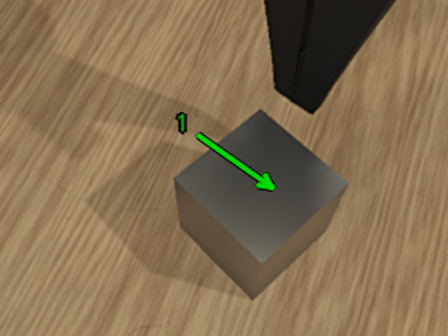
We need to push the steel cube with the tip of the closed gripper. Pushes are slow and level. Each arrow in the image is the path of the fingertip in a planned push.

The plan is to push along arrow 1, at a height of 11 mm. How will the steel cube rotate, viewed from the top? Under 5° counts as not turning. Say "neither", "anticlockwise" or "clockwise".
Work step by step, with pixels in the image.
The push goes from (199, 135) to (271, 187).
In the image, it goes mostly right.
The center of mass is at (256, 207). Projected to the push's height, it's at (254, 216).
The push's line passes above the center of mass.
Pushing right, above the center of mass, turns it clockwise.
Answer: clockwise
